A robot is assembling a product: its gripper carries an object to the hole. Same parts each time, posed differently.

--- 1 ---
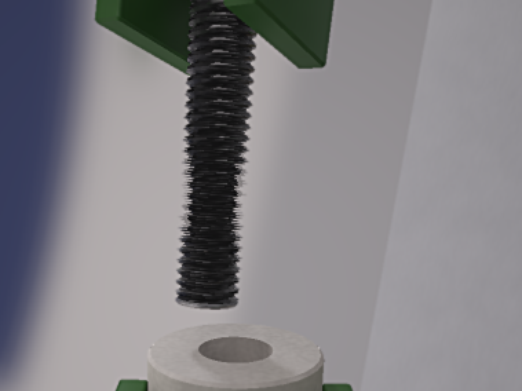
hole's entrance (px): (235, 349)
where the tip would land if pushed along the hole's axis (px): (206, 341)

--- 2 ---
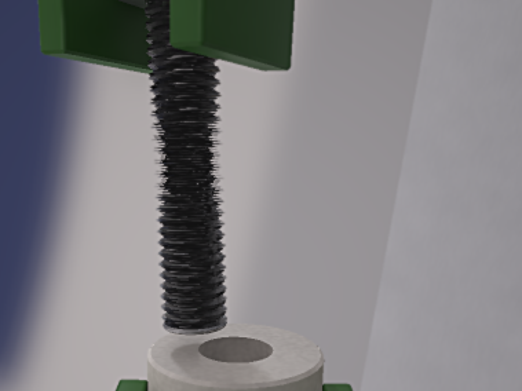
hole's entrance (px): (235, 349)
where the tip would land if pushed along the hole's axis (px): (195, 346)

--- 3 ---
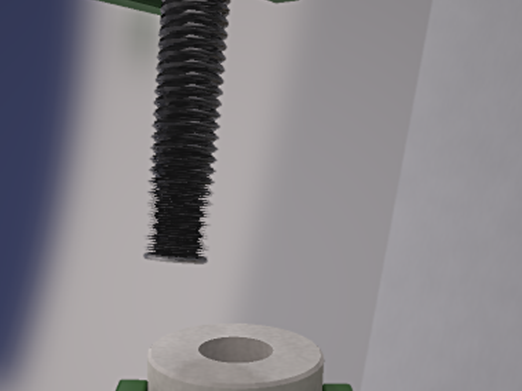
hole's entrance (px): (235, 349)
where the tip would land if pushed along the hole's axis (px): (176, 342)

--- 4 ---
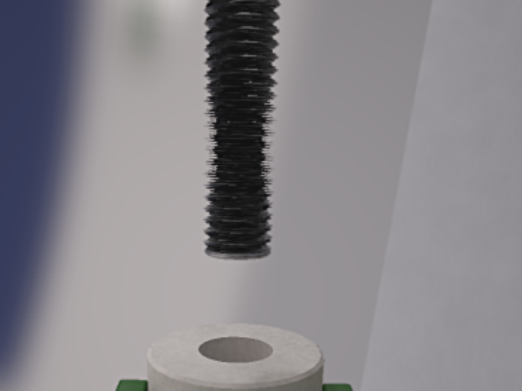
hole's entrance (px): (235, 349)
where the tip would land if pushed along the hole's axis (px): (235, 349)
